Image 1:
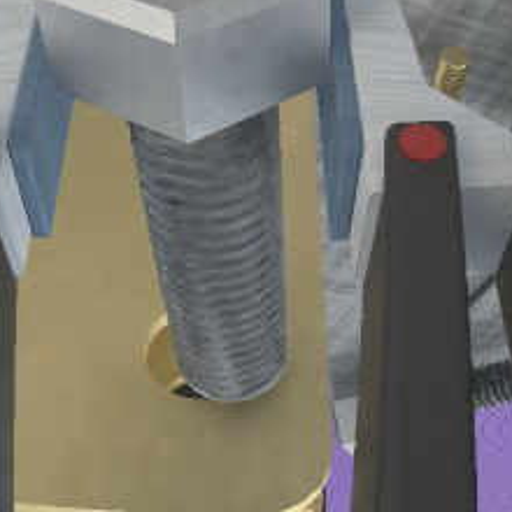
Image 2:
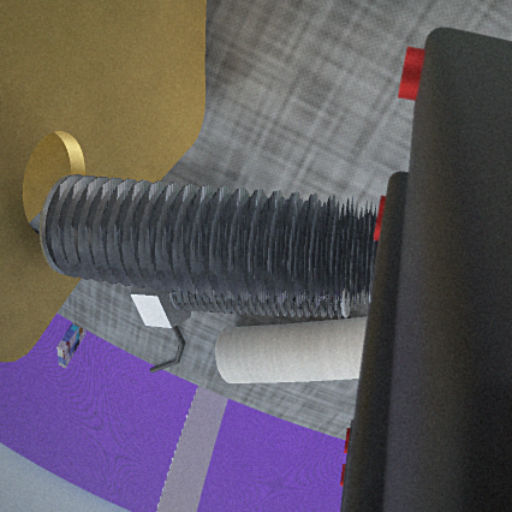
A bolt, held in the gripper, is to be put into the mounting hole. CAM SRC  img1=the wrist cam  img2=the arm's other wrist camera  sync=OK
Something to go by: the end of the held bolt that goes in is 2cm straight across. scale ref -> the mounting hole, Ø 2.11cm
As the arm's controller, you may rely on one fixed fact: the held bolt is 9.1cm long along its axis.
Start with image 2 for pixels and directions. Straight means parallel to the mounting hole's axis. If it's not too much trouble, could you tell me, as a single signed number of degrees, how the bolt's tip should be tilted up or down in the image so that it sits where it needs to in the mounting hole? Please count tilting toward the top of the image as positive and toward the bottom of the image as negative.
+3°

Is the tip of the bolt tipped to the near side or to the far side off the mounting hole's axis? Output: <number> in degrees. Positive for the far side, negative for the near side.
-1
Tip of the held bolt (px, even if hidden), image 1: [232, 357]
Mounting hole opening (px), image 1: [200, 349]
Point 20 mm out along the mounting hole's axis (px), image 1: [194, 293]
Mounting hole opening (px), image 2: [56, 185]
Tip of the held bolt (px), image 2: [66, 224]
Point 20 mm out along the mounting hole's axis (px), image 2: [135, 198]
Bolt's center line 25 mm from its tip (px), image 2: [174, 237]
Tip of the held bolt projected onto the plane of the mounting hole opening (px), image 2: [52, 221]
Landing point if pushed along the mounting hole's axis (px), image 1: [232, 367]

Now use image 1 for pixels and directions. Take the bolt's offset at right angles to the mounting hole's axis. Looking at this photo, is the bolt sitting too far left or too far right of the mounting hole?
It's sitting too far right.

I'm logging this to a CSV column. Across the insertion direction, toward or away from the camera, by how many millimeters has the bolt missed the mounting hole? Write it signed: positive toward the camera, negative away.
4.4
